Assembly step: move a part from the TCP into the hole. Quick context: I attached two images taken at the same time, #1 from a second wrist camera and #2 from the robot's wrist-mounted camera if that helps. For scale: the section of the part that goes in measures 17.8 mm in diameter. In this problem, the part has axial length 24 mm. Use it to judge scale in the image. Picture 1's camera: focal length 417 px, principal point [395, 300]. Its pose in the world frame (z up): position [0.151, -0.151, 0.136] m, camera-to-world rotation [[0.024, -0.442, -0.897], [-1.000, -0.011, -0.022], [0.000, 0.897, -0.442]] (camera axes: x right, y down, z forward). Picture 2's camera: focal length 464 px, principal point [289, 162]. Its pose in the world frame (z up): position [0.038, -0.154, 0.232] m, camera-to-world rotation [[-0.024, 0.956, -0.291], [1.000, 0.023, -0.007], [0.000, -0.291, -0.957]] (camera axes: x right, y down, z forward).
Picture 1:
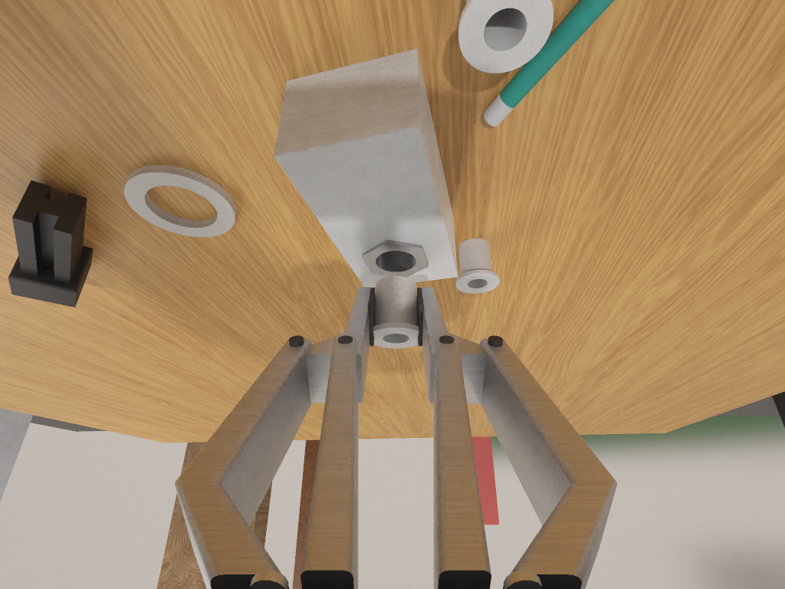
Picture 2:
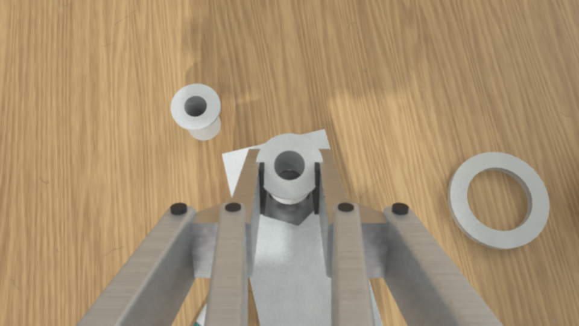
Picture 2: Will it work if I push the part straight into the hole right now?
Yes. It's lined up and straight, so slide it straight in.
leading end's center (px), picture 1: [395, 286]
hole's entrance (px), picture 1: [395, 261]
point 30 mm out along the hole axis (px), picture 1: [395, 323]
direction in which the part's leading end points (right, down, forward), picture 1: [0.00, -0.90, 0.44]
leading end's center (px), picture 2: [289, 182]
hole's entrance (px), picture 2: [289, 190]
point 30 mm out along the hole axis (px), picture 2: [289, 170]
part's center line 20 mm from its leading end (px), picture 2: [289, 168]
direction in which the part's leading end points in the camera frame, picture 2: [0.00, 0.29, 0.96]
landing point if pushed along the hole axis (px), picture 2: [289, 189]
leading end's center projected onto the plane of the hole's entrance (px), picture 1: [395, 262]
